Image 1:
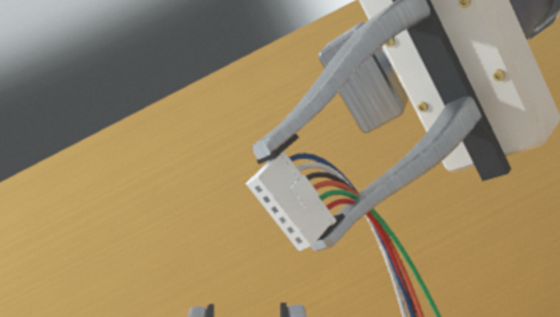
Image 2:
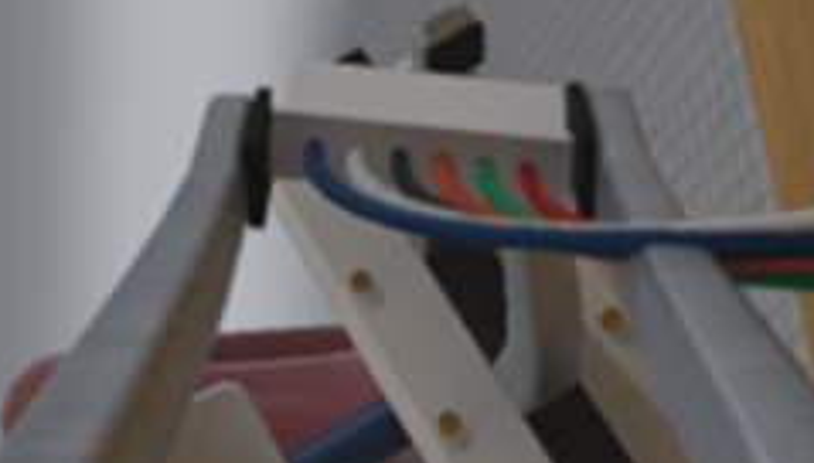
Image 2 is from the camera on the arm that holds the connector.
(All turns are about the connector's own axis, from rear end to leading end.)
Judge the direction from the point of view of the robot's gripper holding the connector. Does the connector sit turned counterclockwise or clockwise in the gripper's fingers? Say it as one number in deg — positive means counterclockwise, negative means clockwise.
-7
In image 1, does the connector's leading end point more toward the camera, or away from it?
Toward
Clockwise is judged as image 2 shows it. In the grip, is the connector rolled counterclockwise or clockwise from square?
Clockwise
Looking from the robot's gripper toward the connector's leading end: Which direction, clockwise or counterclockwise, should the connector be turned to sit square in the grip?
Counterclockwise
